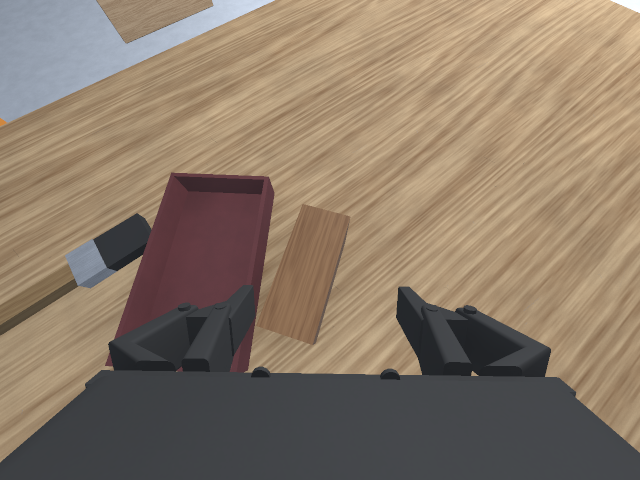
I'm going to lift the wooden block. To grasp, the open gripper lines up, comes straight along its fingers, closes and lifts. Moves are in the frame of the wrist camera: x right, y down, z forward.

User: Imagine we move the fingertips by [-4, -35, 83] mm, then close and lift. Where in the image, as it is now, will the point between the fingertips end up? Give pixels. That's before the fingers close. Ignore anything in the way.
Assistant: [318, 237]

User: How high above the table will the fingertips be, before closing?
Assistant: 31 mm

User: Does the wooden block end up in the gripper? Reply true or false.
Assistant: true

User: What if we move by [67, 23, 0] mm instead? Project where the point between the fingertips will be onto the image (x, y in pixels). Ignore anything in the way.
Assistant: [453, 346]

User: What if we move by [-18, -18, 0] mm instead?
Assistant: [291, 268]

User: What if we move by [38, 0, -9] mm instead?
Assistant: [403, 306]

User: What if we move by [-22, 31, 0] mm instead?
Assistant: [283, 360]

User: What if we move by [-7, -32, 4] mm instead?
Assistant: [312, 240]

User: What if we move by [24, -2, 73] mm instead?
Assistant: [352, 277]

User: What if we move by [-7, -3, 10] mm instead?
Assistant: [313, 292]

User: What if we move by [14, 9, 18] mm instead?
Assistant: [348, 309]
